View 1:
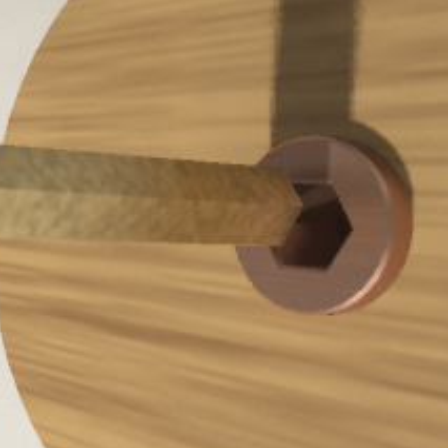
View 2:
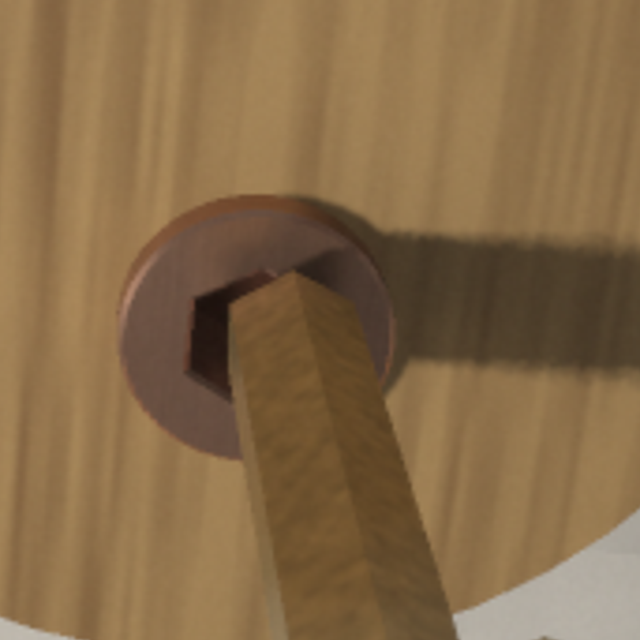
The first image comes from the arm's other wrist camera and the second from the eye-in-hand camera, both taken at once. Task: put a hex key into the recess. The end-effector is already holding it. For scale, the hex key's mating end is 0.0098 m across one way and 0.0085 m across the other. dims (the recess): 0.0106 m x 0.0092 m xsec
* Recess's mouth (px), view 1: (304, 225)
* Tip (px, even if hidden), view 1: (266, 207)
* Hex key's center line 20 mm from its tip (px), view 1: (132, 200)
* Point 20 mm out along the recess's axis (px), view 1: (166, 224)
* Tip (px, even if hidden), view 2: (289, 331)
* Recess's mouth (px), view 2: (256, 341)
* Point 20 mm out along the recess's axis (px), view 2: (281, 493)
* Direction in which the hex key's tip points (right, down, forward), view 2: [-0.02, -0.33, 0.95]
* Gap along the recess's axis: 3.1 mm
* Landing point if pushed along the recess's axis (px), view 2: (285, 311)
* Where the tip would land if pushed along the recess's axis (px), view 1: (285, 208)
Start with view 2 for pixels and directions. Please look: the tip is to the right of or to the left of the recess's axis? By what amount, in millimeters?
2.4 mm right
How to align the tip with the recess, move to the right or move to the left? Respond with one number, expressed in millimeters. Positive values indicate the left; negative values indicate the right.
+2.4
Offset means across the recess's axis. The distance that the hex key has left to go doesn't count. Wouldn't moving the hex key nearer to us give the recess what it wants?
No
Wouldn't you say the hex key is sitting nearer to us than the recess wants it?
Yes
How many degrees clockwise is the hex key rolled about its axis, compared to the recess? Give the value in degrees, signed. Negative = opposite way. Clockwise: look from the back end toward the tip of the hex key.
-4
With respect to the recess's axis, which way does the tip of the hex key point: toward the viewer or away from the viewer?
Toward
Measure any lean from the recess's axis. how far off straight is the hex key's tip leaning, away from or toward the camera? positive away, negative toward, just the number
-3°
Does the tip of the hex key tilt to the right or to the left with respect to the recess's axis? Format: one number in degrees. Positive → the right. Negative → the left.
-1
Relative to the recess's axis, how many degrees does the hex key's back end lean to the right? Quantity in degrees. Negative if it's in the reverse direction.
+1
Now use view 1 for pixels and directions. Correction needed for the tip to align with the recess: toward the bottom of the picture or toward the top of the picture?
Down
